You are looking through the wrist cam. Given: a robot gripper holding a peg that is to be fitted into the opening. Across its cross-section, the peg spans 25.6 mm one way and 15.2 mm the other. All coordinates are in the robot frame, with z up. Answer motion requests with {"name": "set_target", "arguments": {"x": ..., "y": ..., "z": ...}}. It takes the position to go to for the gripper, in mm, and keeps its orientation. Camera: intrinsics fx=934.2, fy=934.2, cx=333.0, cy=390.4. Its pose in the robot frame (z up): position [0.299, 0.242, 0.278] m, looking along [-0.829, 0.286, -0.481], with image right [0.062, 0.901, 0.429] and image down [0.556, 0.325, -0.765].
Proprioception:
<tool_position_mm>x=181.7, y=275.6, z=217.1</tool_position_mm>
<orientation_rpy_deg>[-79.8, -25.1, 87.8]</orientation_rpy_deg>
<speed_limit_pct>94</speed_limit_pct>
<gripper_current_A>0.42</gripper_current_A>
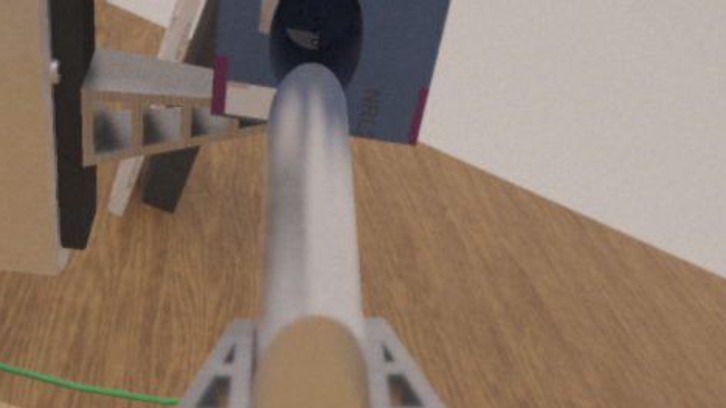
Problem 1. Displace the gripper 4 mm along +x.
{"name": "set_target", "arguments": {"x": 185.7, "y": 275.6, "z": 217.1}}
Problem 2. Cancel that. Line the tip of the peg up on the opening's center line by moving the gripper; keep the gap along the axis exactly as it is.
{"name": "set_target", "arguments": {"x": 183.2, "y": 272.9, "z": 225.9}}
